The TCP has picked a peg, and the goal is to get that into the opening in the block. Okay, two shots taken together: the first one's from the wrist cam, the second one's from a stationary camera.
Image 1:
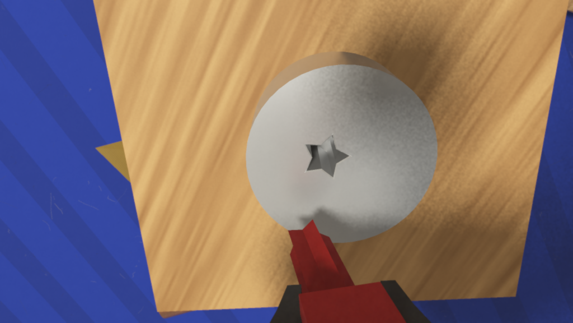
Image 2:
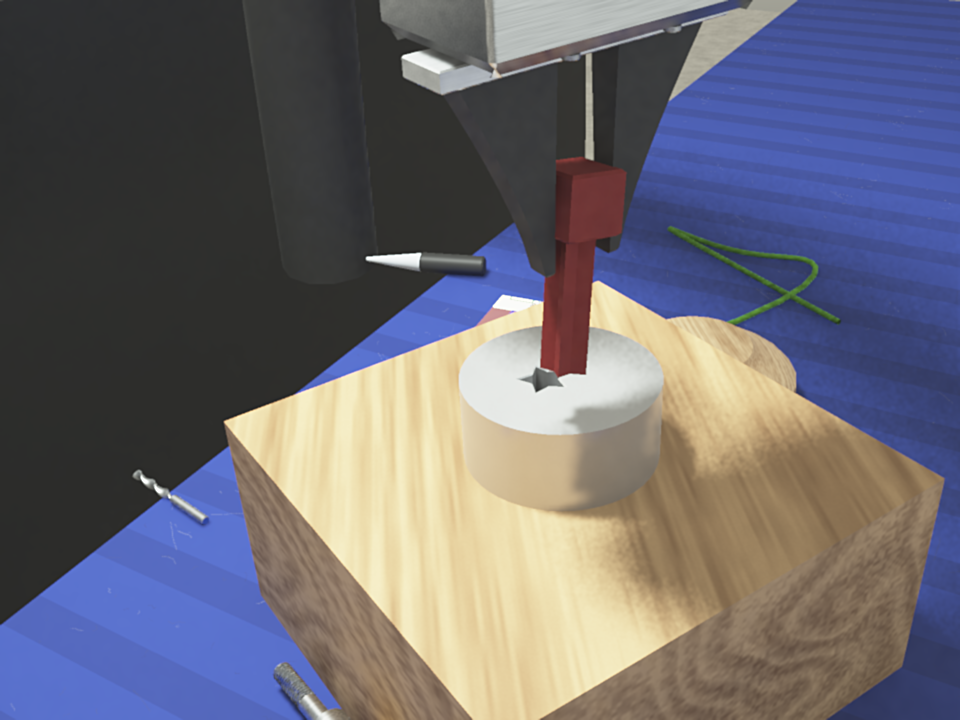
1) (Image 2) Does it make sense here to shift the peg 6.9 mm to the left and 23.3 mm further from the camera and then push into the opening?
Not yet. Swing the peg's back end 3.8° to the left and 9.1° nearer to the camera, pivoting on its tip. Then make that move, and guide it straight in.
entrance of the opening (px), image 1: (325, 157)
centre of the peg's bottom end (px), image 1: (307, 239)
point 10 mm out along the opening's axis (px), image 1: (327, 168)
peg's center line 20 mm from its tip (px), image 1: (319, 270)
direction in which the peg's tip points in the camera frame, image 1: [-0.14, -0.28, 0.95]
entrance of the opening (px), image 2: (543, 378)
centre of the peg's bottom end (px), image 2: (564, 368)
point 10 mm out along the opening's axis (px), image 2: (543, 353)
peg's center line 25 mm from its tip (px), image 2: (569, 293)
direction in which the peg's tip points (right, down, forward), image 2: [-0.03, 0.92, 0.39]
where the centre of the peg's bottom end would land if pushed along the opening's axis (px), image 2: (565, 417)
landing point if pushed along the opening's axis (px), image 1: (304, 213)
